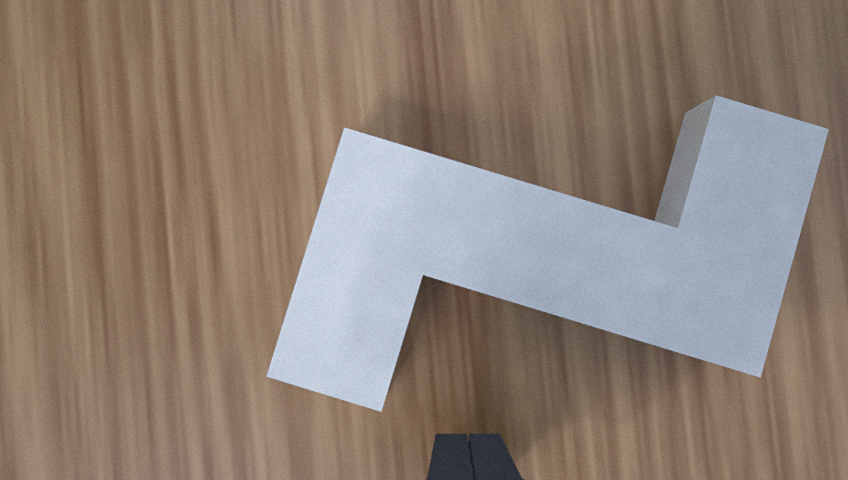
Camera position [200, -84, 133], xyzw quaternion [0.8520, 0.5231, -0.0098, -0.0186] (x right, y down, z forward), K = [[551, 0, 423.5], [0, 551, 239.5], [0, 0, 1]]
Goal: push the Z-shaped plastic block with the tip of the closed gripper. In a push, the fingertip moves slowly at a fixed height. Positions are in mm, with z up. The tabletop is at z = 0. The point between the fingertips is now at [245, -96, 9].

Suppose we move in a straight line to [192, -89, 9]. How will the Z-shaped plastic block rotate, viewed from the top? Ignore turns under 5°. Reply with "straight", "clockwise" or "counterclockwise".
clockwise

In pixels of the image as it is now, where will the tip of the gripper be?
[388, 242]

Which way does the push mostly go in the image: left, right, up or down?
up
